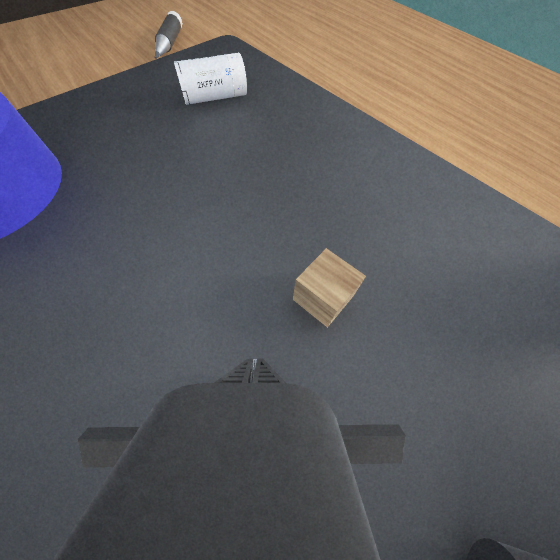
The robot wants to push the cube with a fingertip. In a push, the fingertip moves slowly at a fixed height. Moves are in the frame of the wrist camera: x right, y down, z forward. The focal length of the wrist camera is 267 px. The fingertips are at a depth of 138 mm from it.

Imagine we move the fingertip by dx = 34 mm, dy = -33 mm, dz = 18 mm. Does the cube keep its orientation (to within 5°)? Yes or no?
Yes
